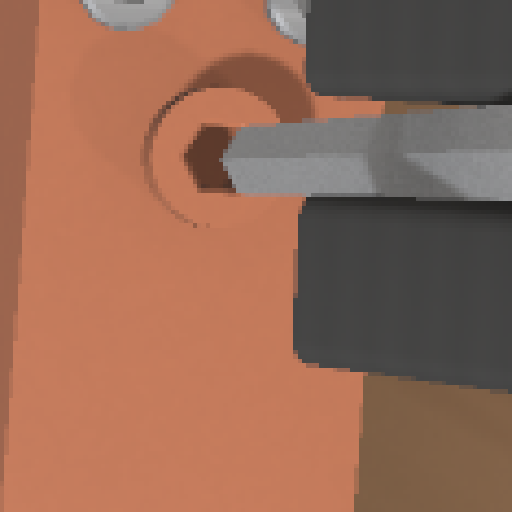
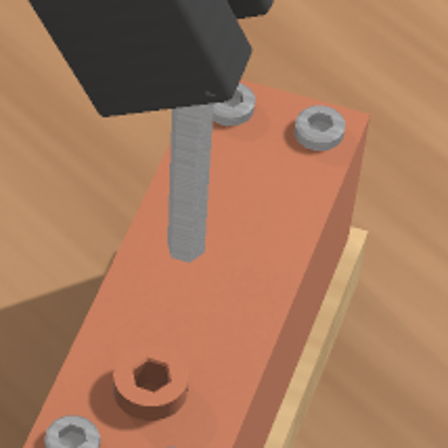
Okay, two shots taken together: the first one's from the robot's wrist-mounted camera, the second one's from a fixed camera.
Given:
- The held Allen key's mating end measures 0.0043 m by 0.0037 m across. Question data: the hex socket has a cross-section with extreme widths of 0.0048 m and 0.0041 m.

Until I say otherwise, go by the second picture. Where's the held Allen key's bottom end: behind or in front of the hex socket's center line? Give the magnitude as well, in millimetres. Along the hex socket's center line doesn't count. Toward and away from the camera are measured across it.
1 mm in front
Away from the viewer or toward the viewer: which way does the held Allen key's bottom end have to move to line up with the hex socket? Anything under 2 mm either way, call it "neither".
neither
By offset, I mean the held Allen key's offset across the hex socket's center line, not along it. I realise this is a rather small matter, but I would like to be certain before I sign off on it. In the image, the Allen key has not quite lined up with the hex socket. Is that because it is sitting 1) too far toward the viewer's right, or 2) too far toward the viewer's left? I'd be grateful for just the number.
1
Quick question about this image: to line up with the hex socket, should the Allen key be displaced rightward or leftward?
It should be displaced leftward.
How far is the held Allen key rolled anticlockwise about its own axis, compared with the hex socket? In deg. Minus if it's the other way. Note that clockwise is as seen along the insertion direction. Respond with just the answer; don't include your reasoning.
2
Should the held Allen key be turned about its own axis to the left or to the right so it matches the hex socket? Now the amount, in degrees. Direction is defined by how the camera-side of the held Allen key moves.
2 degrees left
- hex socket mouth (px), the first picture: [221, 157]
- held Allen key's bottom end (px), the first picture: [257, 160]
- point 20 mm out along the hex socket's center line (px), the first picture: [291, 162]
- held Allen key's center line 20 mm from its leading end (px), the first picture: [347, 158]
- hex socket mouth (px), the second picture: [150, 375]
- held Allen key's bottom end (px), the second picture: [185, 248]
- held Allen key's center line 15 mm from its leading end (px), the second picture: [190, 161]
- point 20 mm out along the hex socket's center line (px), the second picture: [155, 275]
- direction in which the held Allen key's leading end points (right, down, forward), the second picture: [0.06, 0.52, 0.85]
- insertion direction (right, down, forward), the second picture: [0.05, 0.54, 0.84]
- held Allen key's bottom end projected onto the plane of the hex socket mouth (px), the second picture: [177, 383]
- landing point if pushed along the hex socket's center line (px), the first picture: [169, 154]
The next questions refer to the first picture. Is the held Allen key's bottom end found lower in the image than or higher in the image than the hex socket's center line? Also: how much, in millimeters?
0 mm
